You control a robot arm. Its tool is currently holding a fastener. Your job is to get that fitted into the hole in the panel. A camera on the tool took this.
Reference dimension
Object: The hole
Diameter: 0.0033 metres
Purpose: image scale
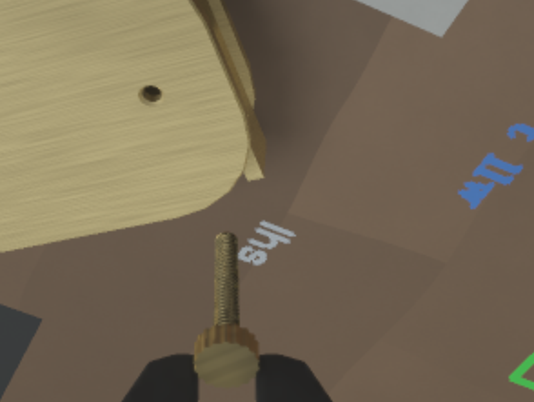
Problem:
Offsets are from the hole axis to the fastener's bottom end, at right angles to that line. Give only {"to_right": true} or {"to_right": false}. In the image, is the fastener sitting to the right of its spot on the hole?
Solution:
{"to_right": true}
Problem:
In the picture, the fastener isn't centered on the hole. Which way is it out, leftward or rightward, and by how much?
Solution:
Rightward, 14.2 mm
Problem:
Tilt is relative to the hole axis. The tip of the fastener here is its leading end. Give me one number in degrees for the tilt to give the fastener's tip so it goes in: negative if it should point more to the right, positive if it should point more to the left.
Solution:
-4°
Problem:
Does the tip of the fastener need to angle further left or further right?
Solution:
Further right
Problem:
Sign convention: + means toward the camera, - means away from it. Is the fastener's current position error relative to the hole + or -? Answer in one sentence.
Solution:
The error is +.
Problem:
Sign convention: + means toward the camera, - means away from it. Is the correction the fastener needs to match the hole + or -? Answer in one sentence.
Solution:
The correction is -.
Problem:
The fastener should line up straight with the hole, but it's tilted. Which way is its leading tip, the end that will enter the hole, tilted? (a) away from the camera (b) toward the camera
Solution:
a
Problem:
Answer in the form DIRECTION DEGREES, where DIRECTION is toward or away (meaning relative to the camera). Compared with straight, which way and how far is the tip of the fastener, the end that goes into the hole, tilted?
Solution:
away 5
